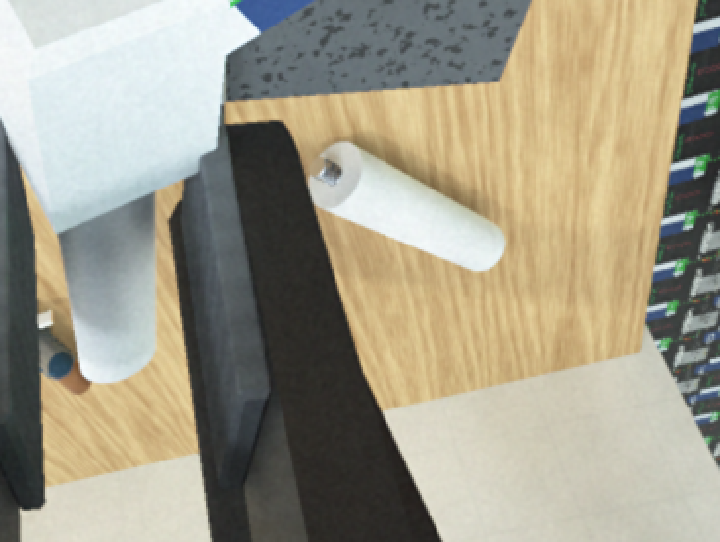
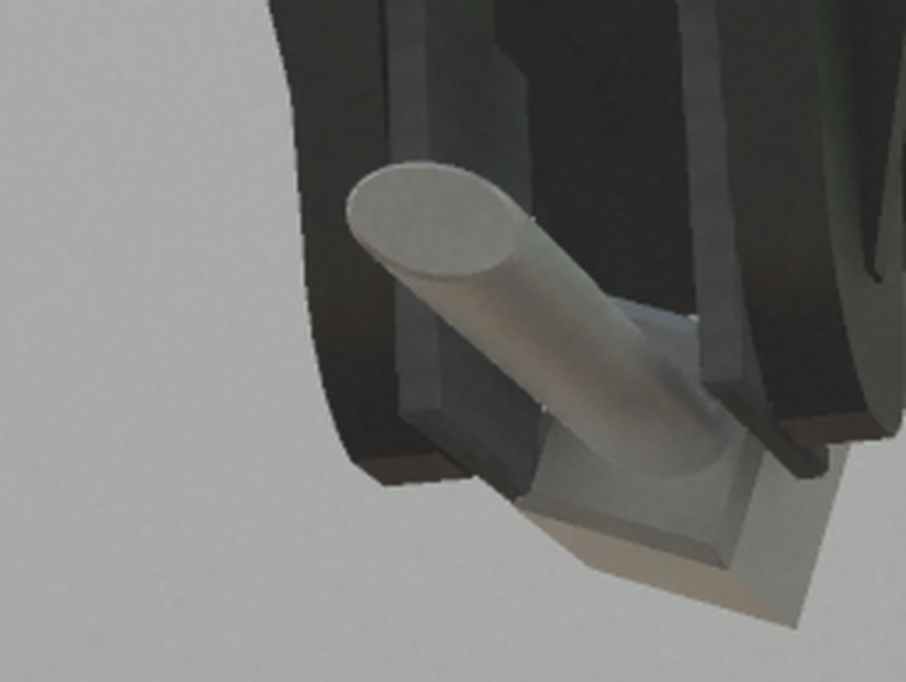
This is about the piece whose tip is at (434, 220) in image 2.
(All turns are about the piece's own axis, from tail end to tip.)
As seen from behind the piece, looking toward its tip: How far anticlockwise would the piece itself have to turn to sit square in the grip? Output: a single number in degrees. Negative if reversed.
-21

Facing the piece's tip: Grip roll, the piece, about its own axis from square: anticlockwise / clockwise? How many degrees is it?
Clockwise, 21 deg

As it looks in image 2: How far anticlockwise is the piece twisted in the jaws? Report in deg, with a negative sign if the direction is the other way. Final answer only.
-21
